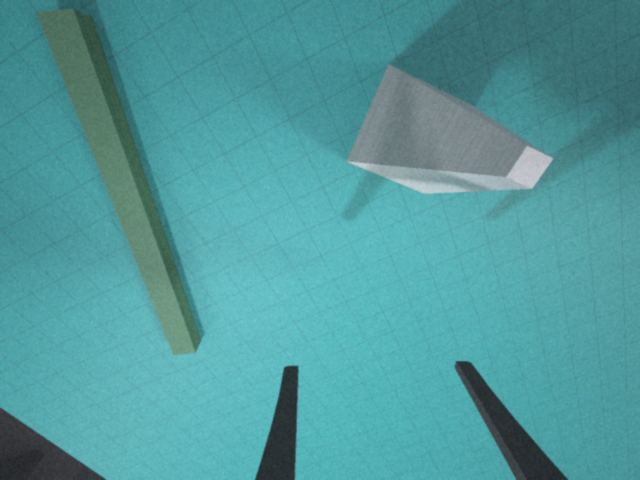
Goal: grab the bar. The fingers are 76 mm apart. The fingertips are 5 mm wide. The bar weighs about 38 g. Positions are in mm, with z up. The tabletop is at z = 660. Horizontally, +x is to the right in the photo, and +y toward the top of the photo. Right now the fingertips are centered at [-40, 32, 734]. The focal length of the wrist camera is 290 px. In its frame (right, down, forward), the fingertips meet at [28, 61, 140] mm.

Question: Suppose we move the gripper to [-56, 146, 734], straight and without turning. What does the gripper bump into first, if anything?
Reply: The pyramid
